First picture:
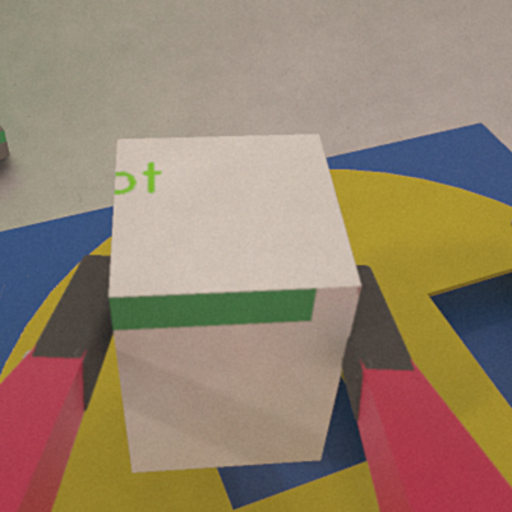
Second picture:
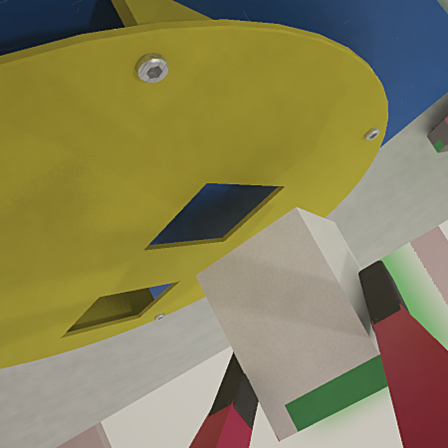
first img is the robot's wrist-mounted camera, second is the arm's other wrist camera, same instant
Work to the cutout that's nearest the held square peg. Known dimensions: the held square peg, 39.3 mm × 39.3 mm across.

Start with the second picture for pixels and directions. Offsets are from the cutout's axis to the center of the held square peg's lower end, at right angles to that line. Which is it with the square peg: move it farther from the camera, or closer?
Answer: Move it farther from the camera, 13 mm.

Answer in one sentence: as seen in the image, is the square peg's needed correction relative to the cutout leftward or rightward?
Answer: Its needed correction is leftward.

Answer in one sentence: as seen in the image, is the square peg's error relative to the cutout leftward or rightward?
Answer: Its error is rightward.
